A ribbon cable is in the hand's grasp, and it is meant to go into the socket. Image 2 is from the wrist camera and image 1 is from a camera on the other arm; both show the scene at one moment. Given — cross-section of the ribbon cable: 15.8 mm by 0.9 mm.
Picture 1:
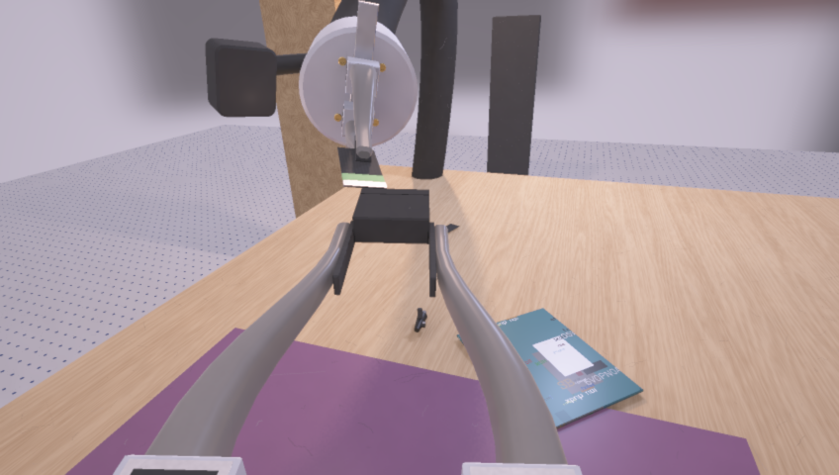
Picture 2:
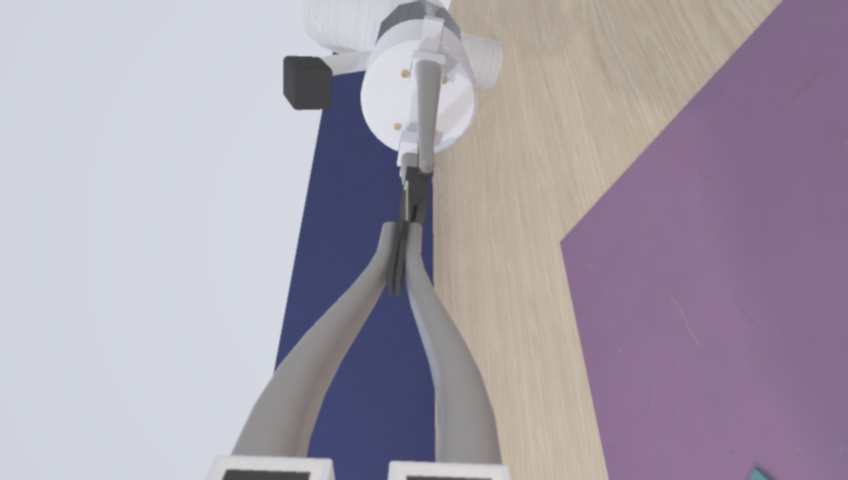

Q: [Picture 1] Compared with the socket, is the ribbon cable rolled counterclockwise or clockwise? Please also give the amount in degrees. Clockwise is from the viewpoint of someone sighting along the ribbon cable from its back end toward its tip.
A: Counterclockwise, 9°

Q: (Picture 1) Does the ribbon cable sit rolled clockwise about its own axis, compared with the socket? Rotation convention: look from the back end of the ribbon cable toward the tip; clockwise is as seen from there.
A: No

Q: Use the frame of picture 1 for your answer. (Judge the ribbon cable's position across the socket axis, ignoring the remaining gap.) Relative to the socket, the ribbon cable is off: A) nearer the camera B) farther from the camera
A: A

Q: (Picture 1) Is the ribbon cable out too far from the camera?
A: No

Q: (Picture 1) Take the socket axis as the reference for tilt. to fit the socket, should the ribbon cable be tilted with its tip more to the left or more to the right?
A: left

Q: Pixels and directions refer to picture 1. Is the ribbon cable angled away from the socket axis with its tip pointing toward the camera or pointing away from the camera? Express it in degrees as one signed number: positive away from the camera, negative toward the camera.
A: 1

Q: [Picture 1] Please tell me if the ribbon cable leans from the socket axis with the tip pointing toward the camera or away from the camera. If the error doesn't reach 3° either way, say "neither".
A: neither

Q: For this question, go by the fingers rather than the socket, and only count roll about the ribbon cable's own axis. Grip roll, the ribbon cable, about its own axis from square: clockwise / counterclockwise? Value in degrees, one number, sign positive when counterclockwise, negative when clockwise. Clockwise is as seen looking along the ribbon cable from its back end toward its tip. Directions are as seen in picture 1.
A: 0
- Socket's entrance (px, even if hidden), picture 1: [395, 200]
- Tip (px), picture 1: [365, 187]
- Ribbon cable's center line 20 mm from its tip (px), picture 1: [359, 164]
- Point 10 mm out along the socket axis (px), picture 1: [397, 189]
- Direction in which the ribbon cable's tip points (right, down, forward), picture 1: [0.22, 0.54, -0.81]
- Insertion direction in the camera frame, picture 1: [-0.01, 0.49, -0.87]
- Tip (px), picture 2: [406, 201]
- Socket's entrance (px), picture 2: [412, 222]
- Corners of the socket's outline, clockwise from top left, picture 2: [413, 205], [418, 205], [411, 239], [407, 238]
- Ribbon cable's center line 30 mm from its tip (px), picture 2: [401, 233]
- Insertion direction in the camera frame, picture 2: [-0.01, -0.62, 0.78]
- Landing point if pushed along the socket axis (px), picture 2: [406, 198]
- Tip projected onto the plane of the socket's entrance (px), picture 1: [364, 189]
